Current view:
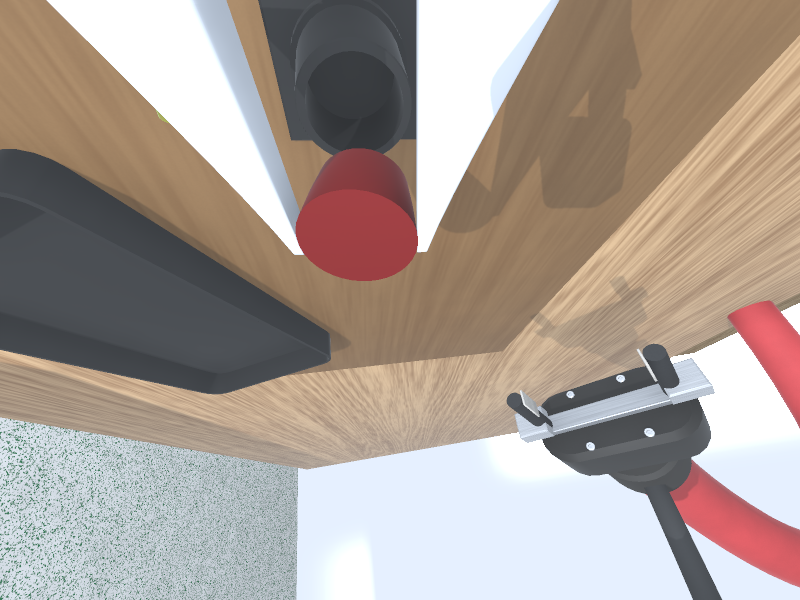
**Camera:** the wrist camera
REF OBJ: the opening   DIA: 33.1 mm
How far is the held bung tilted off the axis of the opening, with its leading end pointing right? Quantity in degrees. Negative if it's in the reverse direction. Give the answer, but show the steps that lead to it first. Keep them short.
Leading end at (363, 192)
20 mm back along its center line: (359, 233)
If it were straight, that would be at (369, 237)
The difference has a component of 10.0 px left
At about 3.38 px/mm, that's 10.0 / 3.38 = 3.0 mm
Its back end leans asin(3.0 / 20) = 9° that way, so its leading end points right
Answer: +9
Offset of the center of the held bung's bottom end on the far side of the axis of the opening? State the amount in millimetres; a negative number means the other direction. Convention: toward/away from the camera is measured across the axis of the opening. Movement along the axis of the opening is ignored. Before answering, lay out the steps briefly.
Leading end at (363, 192), opening at (355, 109)
Gap along the axis ≈ 27.4 mm
Pushed straight in, it lands at (357, 142)
Its miss has a component of 33.6 px away from the camera
Scale that way ≈ 2.8 px/mm
Offset = 33.6 / 2.8 = 12.0 mm
Answer: +12.0
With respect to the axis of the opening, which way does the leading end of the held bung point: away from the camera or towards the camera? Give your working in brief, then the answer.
If it were straight, the held bung would be seen about 40° from end-on
It's seen about 35° from end-on
Its back end leans 40 - 35 = 5° towards the camera, so its leading end points away from the camera
Answer: away
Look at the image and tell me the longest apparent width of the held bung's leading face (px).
92
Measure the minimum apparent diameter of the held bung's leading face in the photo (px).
77
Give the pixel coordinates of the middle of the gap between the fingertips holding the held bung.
(361, 245)
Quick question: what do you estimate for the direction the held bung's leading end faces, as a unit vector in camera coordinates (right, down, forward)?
[-0.01, -0.82, 0.58]
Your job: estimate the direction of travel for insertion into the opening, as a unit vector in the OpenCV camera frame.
[-0.16, -0.86, 0.49]
